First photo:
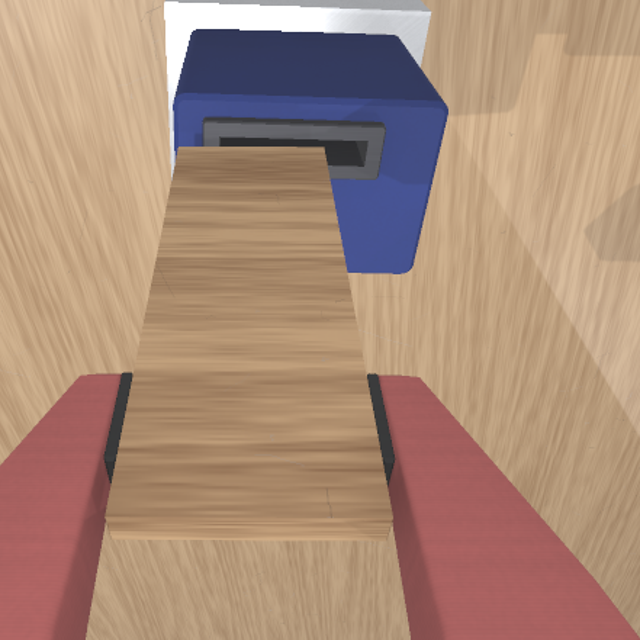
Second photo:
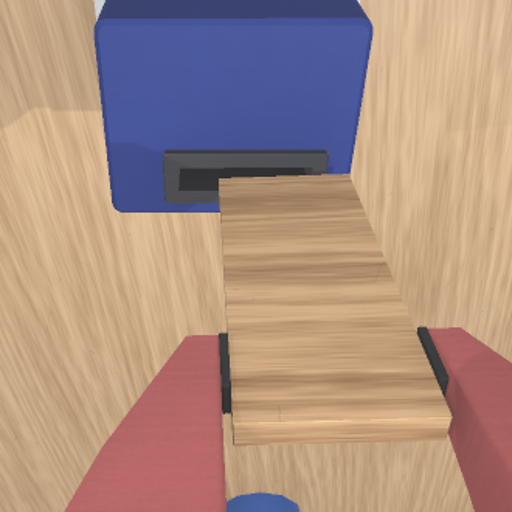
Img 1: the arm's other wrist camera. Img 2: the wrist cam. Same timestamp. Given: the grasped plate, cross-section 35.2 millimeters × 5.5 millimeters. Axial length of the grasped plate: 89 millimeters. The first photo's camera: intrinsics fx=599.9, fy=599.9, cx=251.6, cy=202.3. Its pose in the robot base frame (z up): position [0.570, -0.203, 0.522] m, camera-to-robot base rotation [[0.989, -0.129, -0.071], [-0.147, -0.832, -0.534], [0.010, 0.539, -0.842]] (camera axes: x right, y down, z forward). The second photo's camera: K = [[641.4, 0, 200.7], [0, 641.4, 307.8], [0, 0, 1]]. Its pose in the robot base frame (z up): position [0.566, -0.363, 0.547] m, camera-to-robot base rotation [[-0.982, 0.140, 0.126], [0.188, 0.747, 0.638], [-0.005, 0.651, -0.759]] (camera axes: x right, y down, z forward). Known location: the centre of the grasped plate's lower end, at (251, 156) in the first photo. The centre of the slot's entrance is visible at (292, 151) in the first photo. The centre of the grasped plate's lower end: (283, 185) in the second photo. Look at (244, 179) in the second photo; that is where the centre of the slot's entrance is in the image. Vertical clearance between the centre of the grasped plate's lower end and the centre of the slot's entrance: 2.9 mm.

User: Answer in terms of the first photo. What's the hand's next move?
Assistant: Swing the grasped plate's tail end 3° closer to the camera, pivoting on its leading end. Move the grasped plate 10 mm right and 1 mm farther from the camera. Then guide it straight in.
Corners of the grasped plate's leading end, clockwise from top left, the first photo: (178, 145), (324, 146), (322, 166), (180, 165)
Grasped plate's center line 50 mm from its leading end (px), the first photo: (250, 303)
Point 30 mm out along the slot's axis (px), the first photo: (302, 219)
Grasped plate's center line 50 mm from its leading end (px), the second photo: (308, 292)
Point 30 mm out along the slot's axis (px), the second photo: (250, 241)
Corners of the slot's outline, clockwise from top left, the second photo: (177, 168), (312, 167), (309, 191), (178, 191)
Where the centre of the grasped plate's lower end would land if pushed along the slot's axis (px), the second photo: (282, 179)
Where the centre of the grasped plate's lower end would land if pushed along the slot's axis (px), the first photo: (251, 150)
